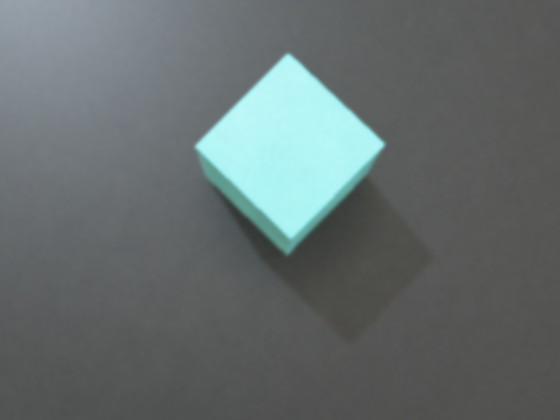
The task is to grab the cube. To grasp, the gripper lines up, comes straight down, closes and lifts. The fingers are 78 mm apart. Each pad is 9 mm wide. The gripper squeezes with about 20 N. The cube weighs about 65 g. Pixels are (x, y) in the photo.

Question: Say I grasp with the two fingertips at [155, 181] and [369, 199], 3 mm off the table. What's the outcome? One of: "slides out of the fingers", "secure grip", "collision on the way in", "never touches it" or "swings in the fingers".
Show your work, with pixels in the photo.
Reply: Way in: clear.
The fingers overlap it by 39 mm from their tips.
Width at the pads: 49 mm
Once gripped, the pads press on it about 15° from head-on.
Weight: about 65 g
Center of mass: [287, 161], 8 mm horizontally from the middle of where it's gripped
The pads can hold that.
Answer: secure grip
